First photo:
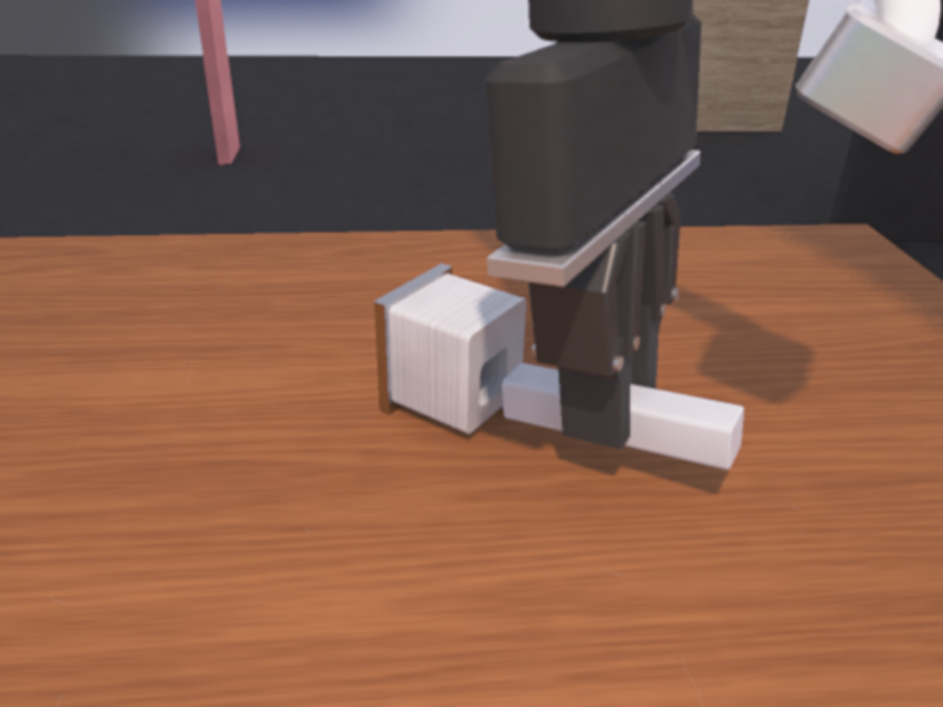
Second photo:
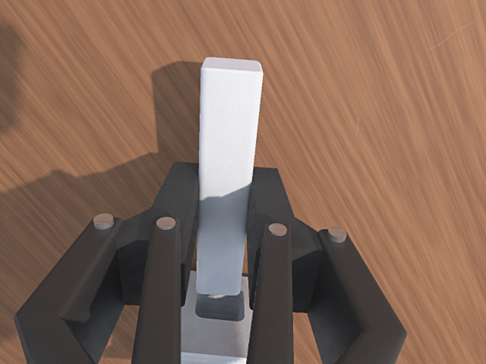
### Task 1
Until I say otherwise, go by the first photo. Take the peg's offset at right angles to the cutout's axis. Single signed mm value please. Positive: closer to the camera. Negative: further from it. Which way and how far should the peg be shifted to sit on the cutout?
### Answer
4
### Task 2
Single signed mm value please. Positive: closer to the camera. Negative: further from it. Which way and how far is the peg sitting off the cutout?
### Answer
-4
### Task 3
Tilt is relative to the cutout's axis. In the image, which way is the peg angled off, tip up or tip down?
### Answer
Tip down
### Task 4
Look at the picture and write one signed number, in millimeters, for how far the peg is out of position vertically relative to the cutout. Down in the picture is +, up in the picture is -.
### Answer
+2 mm
